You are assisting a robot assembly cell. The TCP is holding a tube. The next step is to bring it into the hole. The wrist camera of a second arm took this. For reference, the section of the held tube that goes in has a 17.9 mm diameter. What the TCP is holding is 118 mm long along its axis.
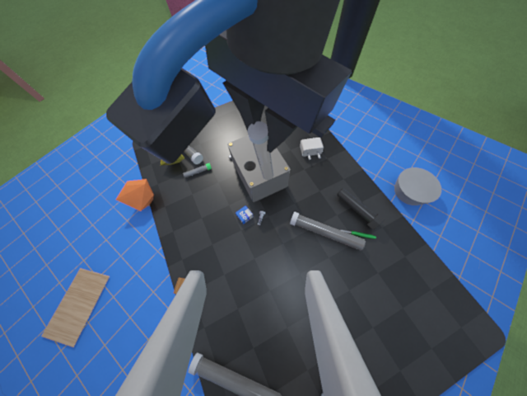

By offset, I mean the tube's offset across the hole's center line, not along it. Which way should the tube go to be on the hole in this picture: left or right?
left
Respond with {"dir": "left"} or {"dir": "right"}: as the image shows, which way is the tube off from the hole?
{"dir": "right"}
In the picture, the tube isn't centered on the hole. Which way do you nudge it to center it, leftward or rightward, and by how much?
Leftward, 27.1 mm
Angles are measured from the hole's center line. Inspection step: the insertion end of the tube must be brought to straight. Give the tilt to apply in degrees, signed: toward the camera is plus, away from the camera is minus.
9°
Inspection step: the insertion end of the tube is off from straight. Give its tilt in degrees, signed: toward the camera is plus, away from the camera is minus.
-9°
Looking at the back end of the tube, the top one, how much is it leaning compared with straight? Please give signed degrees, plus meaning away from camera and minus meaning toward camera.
-9°
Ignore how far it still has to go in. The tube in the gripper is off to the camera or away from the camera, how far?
To the camera, 28.3 mm.
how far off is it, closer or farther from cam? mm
closer, 28.3 mm
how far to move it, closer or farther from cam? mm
farther, 28.3 mm
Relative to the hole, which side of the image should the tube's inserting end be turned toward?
Left
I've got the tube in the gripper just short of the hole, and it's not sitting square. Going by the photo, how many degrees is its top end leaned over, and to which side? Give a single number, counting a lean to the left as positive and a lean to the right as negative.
5°
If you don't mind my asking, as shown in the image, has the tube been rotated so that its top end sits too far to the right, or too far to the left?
Its top end sits 5° too far to the left.
